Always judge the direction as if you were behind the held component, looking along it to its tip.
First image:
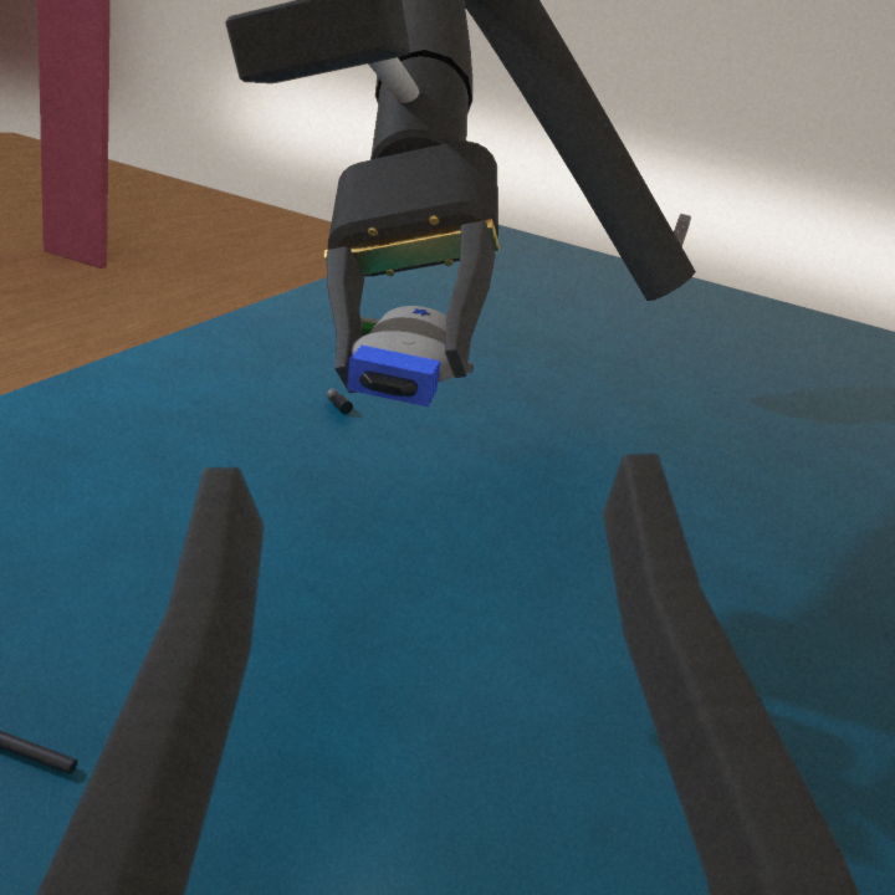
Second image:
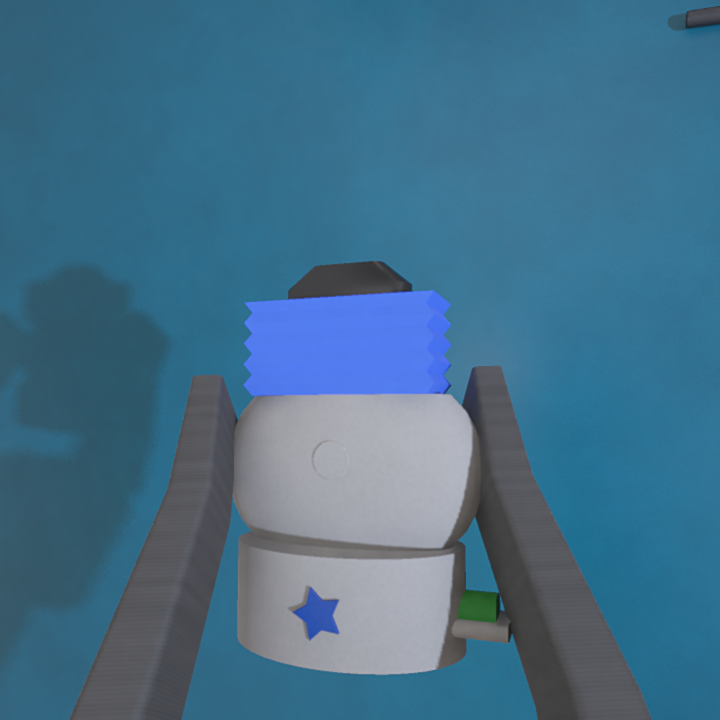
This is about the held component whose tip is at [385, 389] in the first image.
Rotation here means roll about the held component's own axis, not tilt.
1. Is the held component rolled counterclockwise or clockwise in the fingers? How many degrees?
counterclockwise, 20°
